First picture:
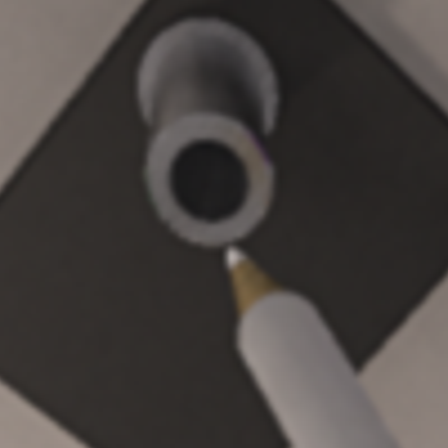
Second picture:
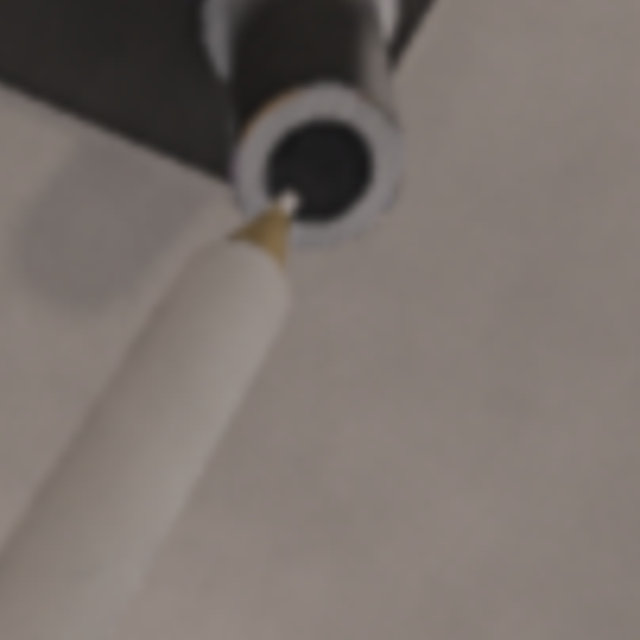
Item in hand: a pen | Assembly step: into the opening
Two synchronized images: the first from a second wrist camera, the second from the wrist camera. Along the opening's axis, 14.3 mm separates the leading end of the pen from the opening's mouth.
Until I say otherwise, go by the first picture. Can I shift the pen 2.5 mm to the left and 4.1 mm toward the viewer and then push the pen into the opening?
Not yet. Swing the pen's rear end 13° to the left and 6° toward the viewer, pivoting on its leading end. Then make that move, and guide it straight in.
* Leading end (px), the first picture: [231, 251]
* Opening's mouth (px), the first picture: [209, 181]
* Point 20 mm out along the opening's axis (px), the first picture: [209, 230]
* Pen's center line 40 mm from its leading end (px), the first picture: [322, 406]
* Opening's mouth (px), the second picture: [318, 172]
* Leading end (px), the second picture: [288, 199]
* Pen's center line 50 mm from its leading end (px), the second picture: [146, 437]
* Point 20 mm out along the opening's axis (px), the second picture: [328, 260]
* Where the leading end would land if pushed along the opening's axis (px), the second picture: [282, 138]
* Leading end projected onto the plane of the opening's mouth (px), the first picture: [230, 215]
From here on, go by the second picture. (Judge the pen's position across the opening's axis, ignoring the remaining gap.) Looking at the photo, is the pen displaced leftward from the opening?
Yes
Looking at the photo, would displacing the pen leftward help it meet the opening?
No
